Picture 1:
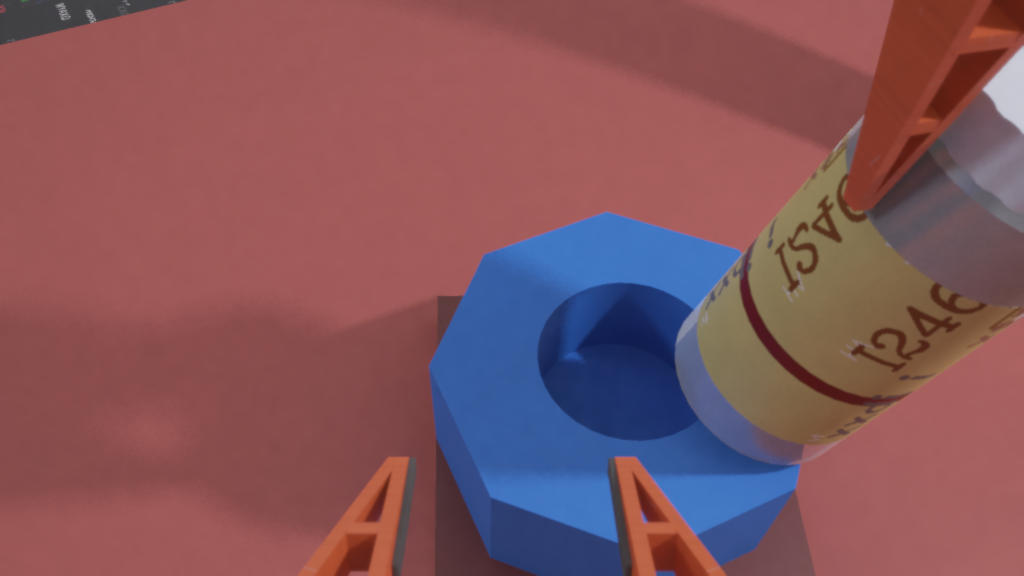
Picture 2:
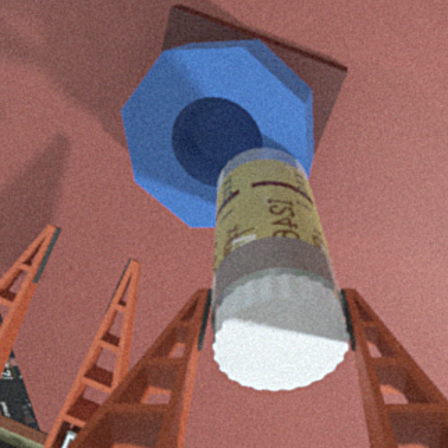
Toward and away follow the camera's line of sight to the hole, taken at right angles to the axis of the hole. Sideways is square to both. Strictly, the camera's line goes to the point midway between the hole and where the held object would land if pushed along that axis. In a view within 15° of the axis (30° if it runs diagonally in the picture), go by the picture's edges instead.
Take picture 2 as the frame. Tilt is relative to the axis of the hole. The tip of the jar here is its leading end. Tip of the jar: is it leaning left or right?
Left.
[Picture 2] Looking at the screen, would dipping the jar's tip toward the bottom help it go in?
Yes
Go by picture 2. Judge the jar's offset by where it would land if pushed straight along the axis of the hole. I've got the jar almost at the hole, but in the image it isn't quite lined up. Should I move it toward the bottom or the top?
top
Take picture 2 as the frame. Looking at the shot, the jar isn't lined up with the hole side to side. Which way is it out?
Right
